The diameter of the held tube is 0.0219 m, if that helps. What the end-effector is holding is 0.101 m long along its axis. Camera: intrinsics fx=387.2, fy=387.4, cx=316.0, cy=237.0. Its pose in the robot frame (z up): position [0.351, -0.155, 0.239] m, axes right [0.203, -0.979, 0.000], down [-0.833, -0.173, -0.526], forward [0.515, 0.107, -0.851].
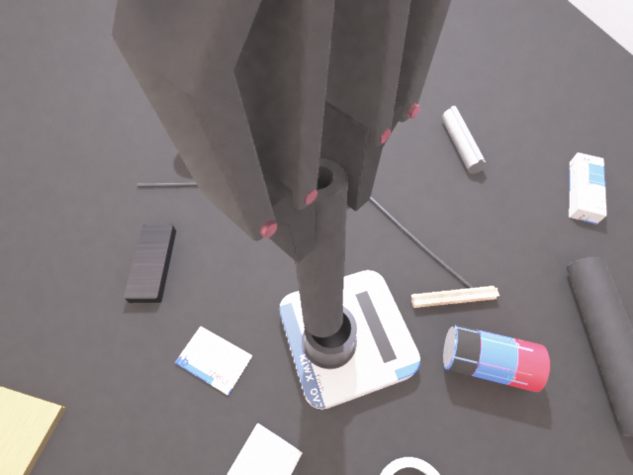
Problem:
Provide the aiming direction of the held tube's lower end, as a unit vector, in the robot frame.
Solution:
[-0.13, -0.06, -0.99]

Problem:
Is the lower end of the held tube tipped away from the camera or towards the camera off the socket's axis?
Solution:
towards

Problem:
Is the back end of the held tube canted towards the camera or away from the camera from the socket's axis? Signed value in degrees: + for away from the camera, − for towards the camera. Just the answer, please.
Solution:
+7.7

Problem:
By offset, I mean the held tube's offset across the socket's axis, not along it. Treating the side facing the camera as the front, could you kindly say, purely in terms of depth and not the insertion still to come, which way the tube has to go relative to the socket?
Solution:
Toward the front

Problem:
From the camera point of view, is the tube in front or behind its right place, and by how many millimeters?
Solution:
Behind, 3.7 mm

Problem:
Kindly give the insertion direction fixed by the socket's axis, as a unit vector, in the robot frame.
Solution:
[0.00, 0.00, -1.00]

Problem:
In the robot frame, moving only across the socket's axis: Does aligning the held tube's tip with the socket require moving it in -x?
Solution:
yes

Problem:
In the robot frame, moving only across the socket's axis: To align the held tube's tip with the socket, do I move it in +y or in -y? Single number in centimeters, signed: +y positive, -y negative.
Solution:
-0.50

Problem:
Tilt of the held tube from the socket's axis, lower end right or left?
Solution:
right

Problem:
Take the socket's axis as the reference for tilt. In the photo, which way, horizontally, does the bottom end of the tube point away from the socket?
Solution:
Right
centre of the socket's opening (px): (330, 327)
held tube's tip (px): (322, 318)
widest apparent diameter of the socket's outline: 42 px
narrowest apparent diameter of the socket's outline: 40 px
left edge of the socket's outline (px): (309, 325)
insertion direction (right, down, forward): [0.00, 0.53, 0.85]
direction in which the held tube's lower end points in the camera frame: [0.04, 0.64, 0.77]
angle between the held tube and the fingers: 8.1°
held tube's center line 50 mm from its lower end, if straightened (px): (324, 278)
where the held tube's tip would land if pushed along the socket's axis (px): (322, 320)
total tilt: 8.1°
